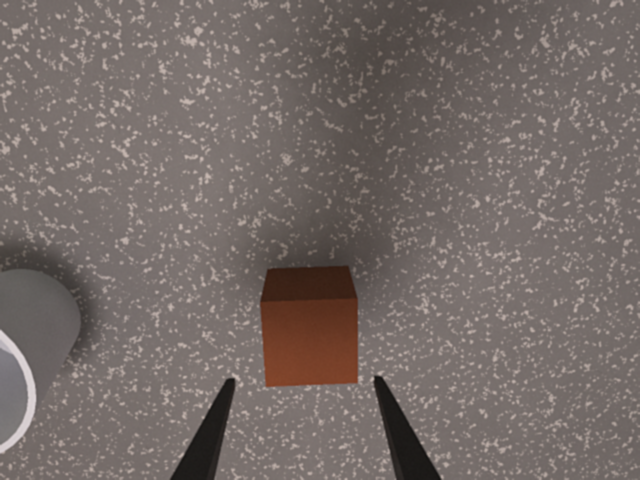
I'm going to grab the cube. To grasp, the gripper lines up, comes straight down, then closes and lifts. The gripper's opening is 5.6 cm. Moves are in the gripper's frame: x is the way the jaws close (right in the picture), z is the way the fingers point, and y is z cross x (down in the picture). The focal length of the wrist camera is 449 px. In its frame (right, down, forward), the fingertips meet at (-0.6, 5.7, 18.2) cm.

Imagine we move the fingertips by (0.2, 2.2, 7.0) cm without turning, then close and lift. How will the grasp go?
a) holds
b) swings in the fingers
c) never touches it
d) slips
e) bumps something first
a

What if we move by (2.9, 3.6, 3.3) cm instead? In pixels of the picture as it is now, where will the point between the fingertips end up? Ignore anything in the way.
(362, 403)

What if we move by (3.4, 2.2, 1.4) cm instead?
(381, 403)

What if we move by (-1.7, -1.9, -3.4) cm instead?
(252, 391)

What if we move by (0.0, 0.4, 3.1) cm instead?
(304, 350)

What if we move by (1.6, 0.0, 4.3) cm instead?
(335, 329)

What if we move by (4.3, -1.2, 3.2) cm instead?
(396, 317)

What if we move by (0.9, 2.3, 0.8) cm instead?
(324, 415)
